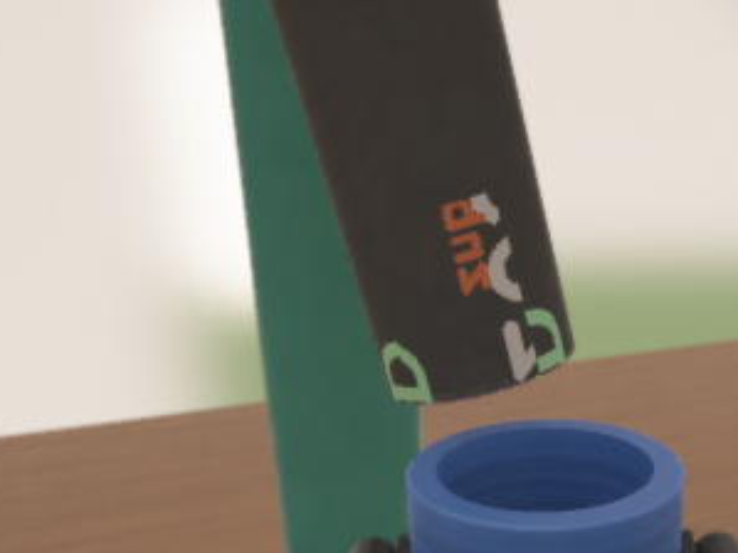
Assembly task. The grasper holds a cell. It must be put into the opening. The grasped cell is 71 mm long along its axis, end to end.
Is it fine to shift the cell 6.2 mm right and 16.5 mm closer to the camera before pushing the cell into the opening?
No. Tilt the cell's back end 12° right and 2° closer to the camera, pivoting on its tip. Then make that move, and slide it straight in.
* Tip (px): [482, 371]
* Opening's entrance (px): [544, 466]
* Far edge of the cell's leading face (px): [485, 347]
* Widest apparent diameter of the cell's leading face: 190 px
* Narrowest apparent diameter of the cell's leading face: 49 px
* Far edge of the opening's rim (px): [541, 427]
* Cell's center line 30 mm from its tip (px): [405, 77]
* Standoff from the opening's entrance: 4.6 mm
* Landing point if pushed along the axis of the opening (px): [484, 411]
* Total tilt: 13°
